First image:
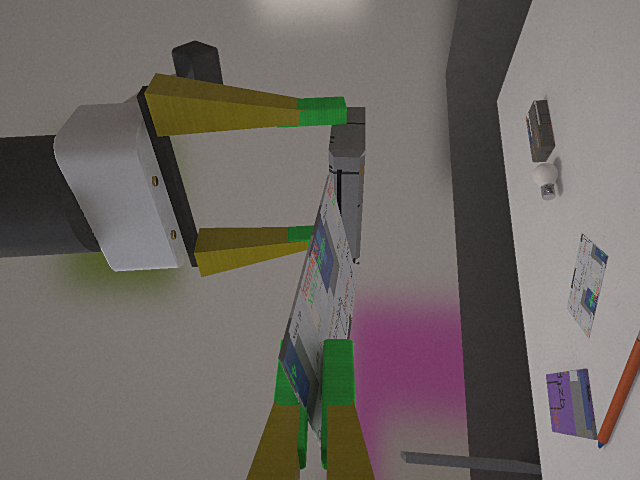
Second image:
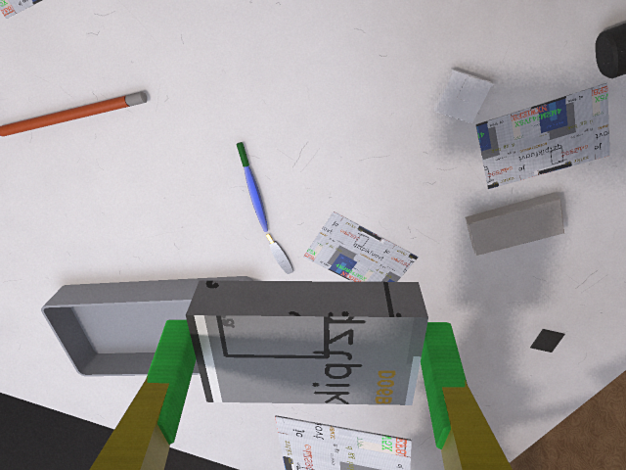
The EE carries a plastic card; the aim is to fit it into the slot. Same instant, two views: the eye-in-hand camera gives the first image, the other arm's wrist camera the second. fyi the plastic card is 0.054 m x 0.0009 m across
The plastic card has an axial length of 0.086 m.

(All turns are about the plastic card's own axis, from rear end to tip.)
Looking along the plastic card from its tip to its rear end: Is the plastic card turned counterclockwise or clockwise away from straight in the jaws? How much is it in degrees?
13 degrees clockwise
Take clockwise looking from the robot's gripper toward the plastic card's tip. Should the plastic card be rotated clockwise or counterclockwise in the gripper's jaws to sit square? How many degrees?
13 degrees clockwise
